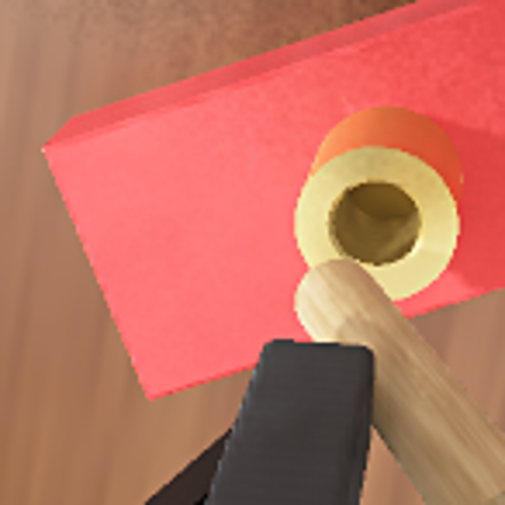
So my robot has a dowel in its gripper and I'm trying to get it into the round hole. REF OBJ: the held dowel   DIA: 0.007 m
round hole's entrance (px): (376, 225)
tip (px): (335, 297)
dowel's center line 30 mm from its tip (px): (454, 454)
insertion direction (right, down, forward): [0.00, -0.25, 0.97]
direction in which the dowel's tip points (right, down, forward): [-0.37, -0.27, 0.89]

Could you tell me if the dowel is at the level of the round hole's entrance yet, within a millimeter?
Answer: no
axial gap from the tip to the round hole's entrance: 7.6 mm
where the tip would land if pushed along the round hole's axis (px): (344, 267)

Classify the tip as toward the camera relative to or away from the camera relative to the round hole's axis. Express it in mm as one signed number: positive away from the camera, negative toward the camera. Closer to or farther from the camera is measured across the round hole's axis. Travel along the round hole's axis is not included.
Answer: 4.5

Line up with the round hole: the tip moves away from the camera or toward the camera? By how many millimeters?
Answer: toward, 4.5 mm

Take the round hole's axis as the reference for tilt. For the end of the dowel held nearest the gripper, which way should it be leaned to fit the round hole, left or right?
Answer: left

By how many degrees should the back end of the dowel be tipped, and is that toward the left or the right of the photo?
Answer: 21°, toward the left.
